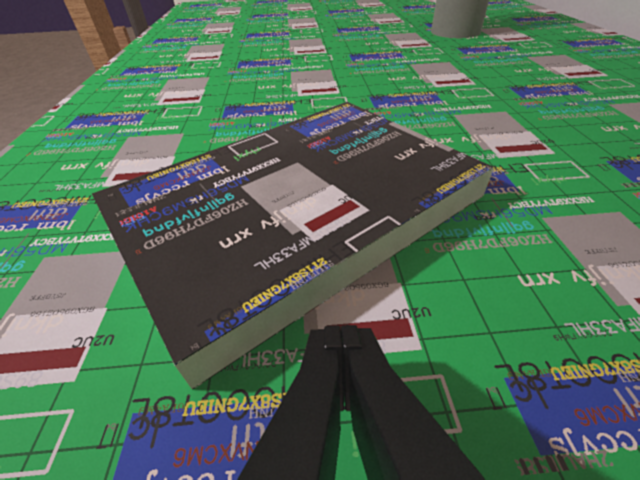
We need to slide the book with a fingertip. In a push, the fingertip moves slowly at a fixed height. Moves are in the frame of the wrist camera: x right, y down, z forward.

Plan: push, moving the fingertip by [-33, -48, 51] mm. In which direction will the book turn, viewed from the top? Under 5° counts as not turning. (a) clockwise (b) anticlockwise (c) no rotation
a
